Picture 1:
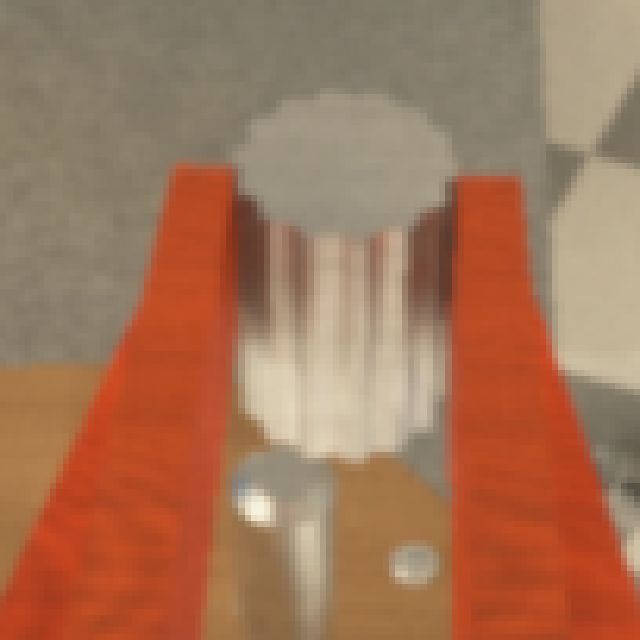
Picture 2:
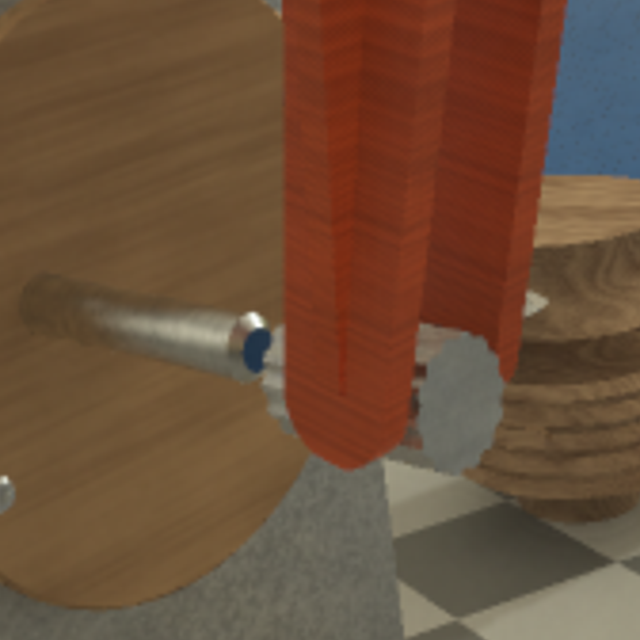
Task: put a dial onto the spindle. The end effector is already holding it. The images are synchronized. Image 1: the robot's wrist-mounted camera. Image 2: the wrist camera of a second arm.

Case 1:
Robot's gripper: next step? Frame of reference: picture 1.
Move the dial 4.1 mm to the left and 1.3 mm further from the camera. Then guide it straight on.
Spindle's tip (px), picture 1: (283,474)
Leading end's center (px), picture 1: (342,384)
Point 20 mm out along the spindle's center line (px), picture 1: (281,280)
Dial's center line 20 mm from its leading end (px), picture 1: (346,168)
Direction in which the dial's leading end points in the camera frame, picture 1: [-0.04, 0.75, 0.66]
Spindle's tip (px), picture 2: (258,350)
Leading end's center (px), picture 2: (306,369)
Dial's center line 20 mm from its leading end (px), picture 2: (457,402)
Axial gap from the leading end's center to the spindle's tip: 11.2 mm
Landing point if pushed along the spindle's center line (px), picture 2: (231,352)
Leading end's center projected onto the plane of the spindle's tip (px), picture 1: (340,488)
